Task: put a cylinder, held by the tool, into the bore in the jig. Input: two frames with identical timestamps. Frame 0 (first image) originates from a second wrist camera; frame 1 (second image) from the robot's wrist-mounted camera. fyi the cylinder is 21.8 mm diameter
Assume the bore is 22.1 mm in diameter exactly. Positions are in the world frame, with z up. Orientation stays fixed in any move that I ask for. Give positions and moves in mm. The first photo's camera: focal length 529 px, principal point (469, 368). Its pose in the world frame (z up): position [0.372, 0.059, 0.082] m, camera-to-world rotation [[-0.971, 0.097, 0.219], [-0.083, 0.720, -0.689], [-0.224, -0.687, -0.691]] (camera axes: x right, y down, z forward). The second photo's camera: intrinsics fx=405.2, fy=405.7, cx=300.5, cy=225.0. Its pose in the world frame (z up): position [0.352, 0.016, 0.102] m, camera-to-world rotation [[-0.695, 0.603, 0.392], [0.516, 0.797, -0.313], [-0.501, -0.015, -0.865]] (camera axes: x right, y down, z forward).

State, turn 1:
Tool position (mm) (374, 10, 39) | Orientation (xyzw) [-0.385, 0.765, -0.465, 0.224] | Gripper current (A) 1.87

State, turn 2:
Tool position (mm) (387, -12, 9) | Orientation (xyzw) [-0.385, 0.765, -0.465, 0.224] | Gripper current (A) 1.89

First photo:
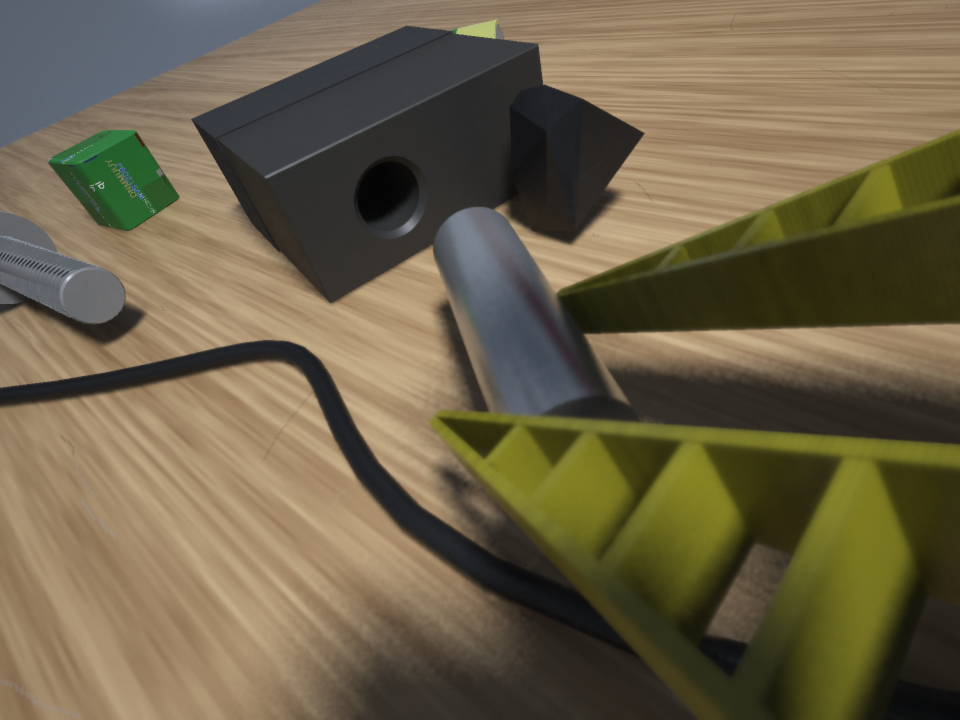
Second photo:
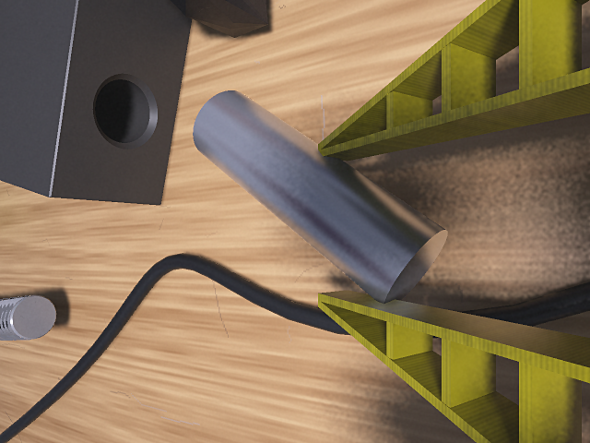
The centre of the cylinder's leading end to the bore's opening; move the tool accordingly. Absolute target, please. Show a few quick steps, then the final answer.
Now at (387, -12, 9)
Move by (30, -35, 0)
x: 387 + 30 = 417
y: -12 - 35 = -47
z: 9 + 0 = 9
Answer: (417, -47, 9)

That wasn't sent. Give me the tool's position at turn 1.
(374, 10, 39)

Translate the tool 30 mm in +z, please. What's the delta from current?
(0, 0, 30)
